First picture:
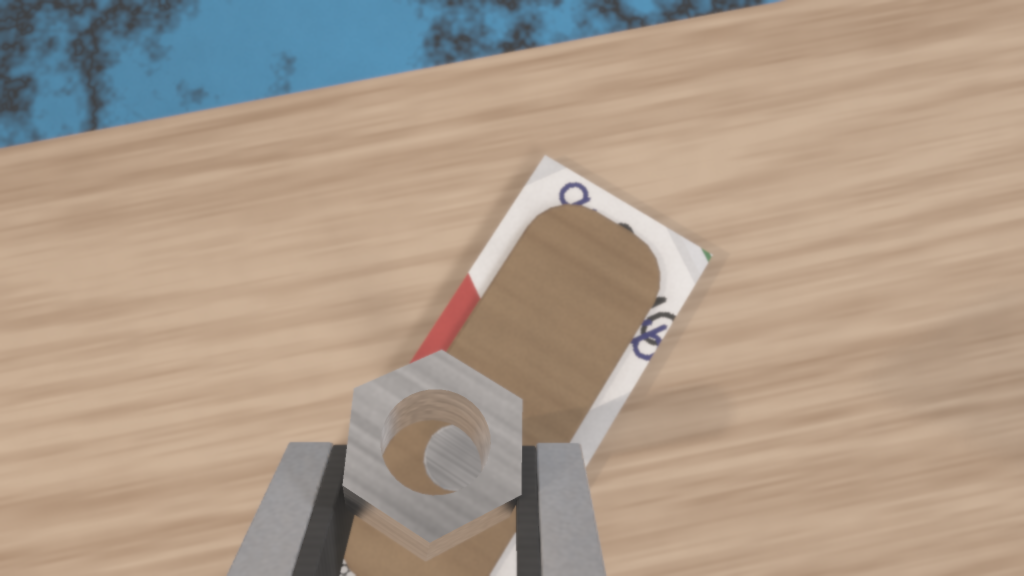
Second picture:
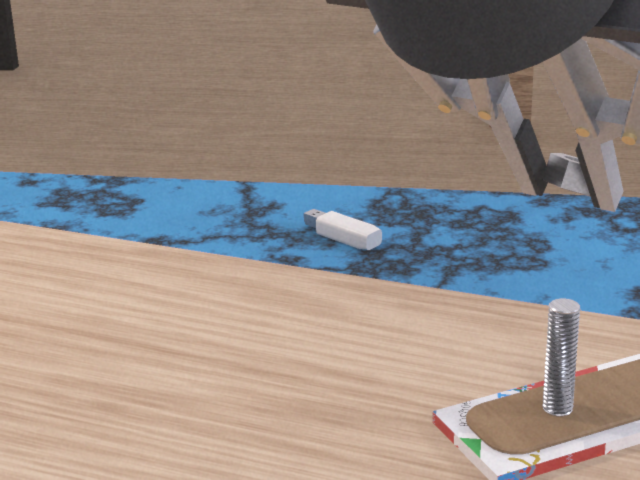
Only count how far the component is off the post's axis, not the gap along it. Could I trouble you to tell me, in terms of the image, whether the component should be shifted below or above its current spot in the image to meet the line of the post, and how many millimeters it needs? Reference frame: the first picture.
Above, 0.7 mm

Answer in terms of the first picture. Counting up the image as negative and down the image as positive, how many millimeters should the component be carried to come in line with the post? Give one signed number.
-0.7 mm

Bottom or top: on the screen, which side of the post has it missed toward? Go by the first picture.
bottom

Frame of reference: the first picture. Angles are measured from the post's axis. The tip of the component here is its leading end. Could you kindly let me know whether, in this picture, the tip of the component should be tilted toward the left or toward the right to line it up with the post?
The tip should be tilted toward the right.

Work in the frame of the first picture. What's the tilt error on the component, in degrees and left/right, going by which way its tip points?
8° left

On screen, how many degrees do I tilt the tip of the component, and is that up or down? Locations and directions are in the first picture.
18°, up

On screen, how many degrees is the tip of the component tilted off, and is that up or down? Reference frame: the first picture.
18°, down

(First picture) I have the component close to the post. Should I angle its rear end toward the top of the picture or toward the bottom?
Bottom
